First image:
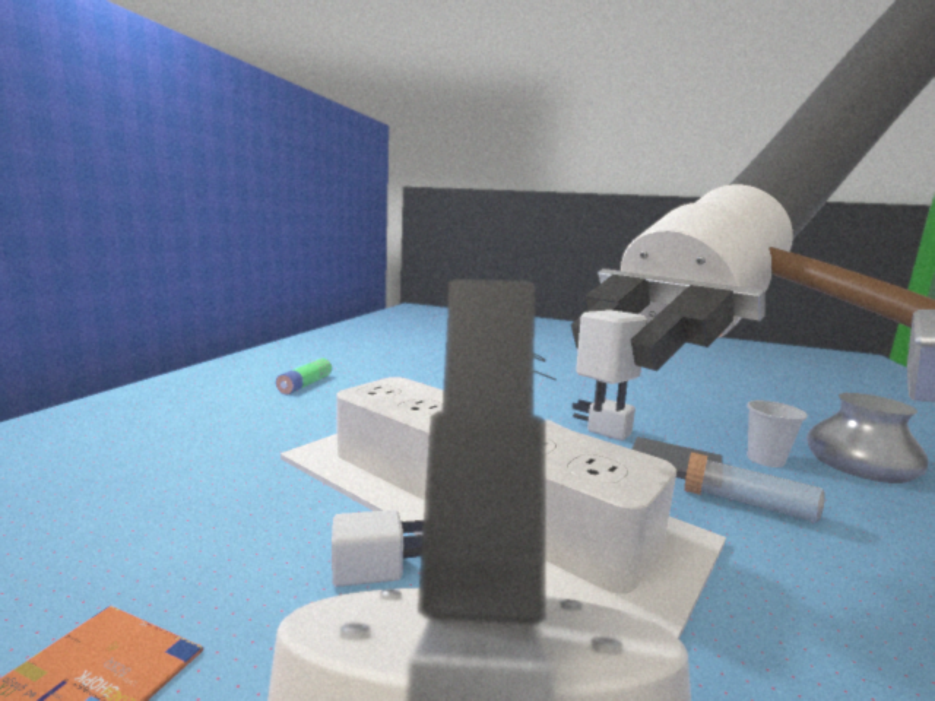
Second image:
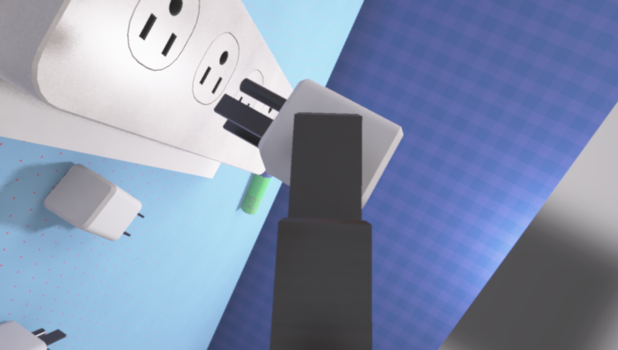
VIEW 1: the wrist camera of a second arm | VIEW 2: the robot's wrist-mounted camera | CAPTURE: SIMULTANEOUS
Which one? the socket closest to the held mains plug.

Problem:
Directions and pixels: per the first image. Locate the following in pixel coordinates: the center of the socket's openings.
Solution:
[597, 468]
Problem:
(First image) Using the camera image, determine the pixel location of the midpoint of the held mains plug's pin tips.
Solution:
[604, 408]
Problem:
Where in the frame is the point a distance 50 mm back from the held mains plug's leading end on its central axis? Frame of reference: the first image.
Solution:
[614, 317]
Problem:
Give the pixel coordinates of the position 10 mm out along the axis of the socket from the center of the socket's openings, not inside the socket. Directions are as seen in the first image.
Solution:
[600, 450]
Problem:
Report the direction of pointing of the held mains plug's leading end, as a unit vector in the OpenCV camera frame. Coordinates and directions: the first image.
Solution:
[-0.04, 0.98, 0.21]
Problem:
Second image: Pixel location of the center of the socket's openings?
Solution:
[166, 22]
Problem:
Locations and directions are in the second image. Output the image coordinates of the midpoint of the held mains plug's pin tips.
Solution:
[232, 98]
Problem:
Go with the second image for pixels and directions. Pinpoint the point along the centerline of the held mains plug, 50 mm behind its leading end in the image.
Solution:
[373, 175]
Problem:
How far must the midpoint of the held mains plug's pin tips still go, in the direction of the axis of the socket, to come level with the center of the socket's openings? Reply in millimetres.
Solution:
29.2 mm
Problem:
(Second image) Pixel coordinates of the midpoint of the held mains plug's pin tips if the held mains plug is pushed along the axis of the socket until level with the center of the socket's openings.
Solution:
[157, 59]
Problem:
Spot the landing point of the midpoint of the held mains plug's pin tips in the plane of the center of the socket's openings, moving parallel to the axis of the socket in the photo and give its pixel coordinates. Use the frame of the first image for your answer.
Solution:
[597, 458]
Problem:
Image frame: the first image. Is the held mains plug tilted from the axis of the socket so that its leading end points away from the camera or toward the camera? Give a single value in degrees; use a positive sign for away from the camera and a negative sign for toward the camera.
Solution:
-1
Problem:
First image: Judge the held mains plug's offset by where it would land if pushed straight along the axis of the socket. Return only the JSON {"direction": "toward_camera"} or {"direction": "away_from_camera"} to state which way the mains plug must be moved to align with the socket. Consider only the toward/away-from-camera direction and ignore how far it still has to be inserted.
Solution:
{"direction": "toward_camera"}
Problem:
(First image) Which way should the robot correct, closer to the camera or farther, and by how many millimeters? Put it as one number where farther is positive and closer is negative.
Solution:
-12.2 mm
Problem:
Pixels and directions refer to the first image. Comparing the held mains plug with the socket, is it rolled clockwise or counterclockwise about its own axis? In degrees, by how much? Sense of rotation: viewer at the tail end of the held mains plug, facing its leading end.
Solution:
Clockwise, 13°
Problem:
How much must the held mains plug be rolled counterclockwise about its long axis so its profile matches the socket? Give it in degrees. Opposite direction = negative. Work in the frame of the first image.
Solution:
13
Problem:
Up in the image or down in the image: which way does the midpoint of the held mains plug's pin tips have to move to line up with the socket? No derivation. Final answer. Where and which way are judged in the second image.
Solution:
Up
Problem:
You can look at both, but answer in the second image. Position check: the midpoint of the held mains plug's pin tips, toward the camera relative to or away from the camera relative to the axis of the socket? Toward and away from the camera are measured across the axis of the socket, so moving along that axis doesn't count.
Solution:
Away
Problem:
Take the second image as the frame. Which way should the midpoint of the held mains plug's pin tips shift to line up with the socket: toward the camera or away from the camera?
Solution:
Toward
